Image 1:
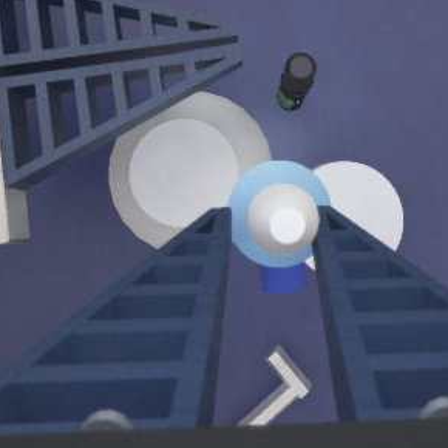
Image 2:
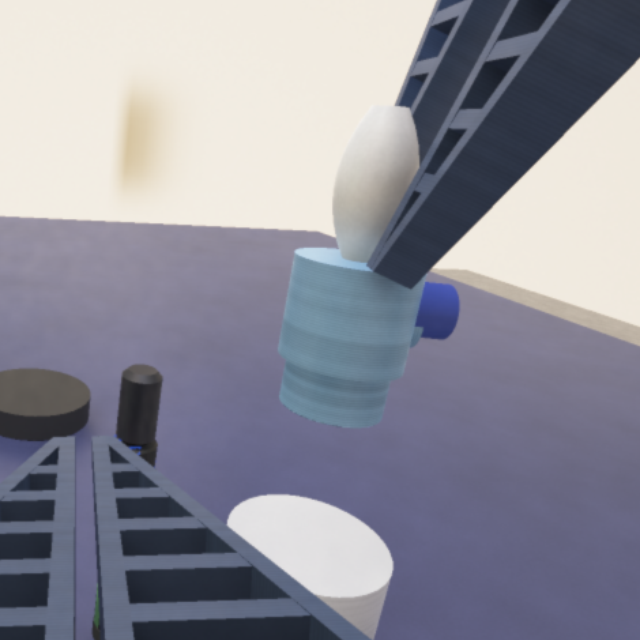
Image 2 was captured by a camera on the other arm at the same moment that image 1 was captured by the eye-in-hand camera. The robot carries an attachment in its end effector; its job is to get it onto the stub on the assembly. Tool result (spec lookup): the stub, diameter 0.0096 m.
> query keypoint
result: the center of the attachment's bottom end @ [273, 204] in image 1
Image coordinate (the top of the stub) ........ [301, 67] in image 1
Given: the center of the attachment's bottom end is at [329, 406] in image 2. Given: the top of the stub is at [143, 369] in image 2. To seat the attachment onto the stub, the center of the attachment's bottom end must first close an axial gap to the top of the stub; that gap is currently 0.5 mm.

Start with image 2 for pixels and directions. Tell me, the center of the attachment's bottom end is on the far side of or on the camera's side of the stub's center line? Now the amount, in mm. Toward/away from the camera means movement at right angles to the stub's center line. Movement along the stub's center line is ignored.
3.8 mm to the camera's side

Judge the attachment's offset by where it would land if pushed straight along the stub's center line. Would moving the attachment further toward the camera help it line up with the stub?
No

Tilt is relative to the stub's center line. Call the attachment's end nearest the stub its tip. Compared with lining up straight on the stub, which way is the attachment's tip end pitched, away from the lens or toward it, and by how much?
Toward the lens, 2°
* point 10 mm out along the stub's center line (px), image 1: [303, 61]
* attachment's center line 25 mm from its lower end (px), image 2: [352, 293]
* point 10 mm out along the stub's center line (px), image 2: [147, 329]
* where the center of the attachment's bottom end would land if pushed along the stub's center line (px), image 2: [328, 408]
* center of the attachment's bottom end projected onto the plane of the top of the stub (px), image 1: [273, 204]

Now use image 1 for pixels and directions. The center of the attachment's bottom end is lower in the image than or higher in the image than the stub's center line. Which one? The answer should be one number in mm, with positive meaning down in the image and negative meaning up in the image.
40.8
